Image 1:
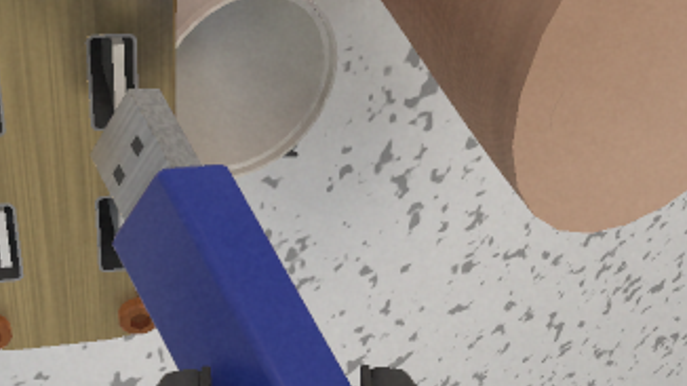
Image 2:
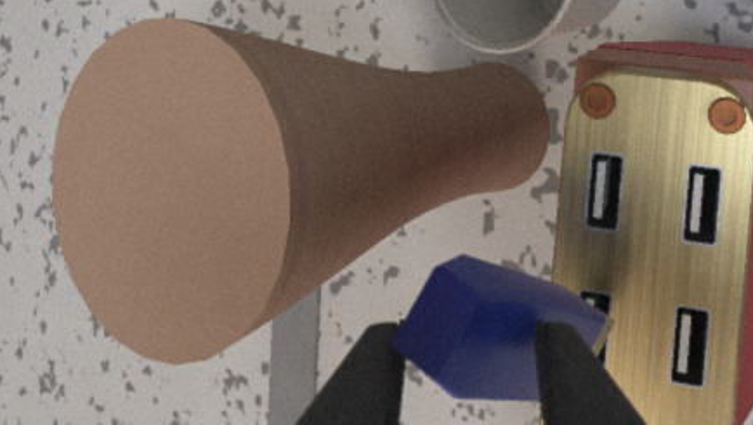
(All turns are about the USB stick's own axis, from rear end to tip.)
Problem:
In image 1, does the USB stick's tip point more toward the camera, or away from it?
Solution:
Away
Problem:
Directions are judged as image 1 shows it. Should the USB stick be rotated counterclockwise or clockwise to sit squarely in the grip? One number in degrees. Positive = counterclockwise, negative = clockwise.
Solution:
34
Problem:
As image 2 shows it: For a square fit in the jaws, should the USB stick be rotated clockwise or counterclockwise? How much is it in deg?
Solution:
Counterclockwise, 34°
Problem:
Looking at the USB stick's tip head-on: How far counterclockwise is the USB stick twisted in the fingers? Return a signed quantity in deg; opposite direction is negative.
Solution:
34
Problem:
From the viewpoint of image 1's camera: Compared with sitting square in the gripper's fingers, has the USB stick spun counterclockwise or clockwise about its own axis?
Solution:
Clockwise
